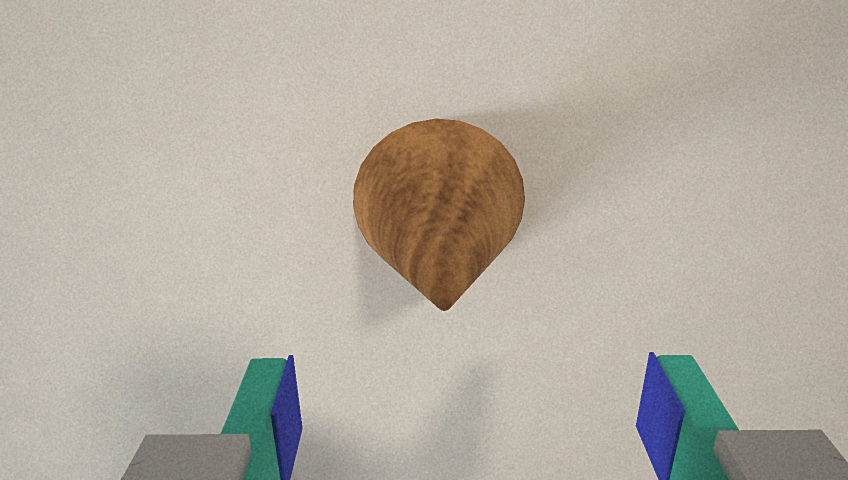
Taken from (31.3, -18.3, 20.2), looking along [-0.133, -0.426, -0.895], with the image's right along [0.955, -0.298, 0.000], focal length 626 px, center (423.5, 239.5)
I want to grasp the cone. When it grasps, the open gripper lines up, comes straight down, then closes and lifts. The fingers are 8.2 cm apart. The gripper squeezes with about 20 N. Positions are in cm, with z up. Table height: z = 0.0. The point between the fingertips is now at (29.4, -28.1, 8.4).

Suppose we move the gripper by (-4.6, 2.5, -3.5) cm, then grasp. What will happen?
A finger hits the cone on the way in.

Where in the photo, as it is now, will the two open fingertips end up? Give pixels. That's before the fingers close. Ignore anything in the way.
(134, 282) and (425, 280)

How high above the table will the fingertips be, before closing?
5.0 cm

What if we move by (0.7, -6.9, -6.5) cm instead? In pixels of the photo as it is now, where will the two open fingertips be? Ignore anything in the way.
(416, 411) and (634, 409)

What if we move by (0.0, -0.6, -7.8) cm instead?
(344, 260) and (576, 258)

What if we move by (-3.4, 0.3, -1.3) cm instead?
(184, 381) and (496, 379)
